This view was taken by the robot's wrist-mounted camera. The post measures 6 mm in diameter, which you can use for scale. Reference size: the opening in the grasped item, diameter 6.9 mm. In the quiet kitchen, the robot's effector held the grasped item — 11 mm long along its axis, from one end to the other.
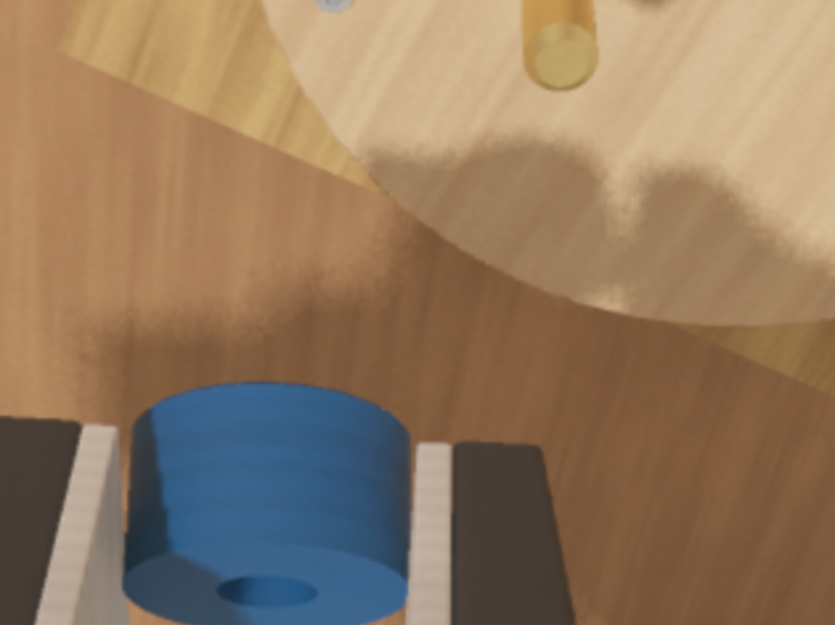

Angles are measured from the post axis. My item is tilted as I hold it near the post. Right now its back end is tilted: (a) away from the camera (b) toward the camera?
a
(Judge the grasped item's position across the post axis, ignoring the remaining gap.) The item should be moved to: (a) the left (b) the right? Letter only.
b
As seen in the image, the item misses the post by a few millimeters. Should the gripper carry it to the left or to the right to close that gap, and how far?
To the right, 20.5 mm
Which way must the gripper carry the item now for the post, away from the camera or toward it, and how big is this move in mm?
Toward the camera, 12.6 mm.
